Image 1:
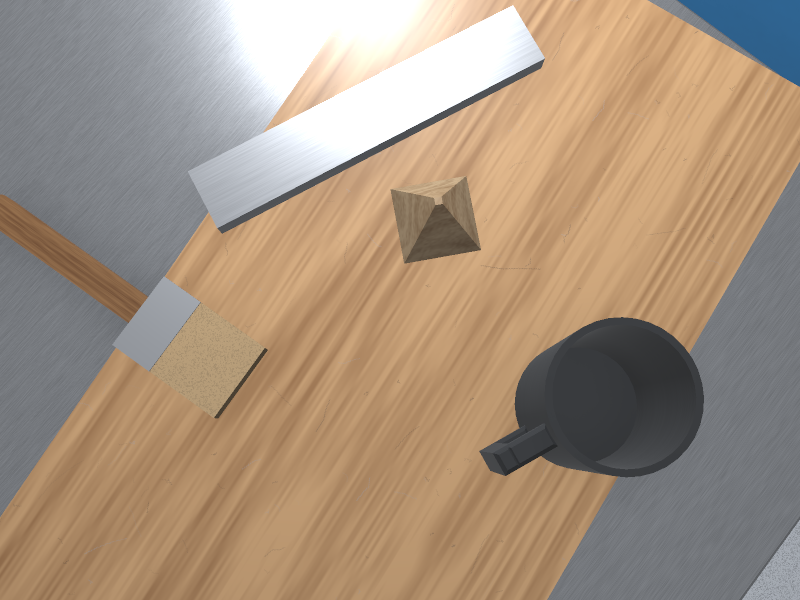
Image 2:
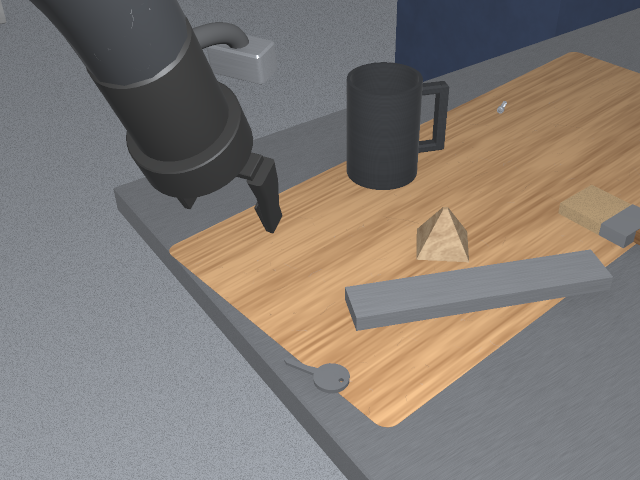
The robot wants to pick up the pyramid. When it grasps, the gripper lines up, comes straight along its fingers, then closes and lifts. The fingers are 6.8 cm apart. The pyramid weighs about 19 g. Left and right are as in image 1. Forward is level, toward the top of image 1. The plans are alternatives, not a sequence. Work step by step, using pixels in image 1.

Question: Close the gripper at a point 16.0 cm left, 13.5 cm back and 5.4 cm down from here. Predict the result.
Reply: Open fingertips: (359, 238) and (481, 259)
Their height above the table: 3.0 cm
Way in: clear.
Between the pads: nothing. They close 0.5 cm to the side of it.
Answer: The fingers miss it, and close on air.

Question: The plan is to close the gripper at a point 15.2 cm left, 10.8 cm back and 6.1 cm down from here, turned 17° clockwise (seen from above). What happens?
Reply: Open fingertips: (381, 179) and (488, 232)
Their height above the table: 2.3 cm
Way in: clear.
The fingers overlap it by 1.6 cm from their tips.
They meet a corner or a slope.
That's too steep for friction to hold.
Answer: It slips out of the fingers as they lift.
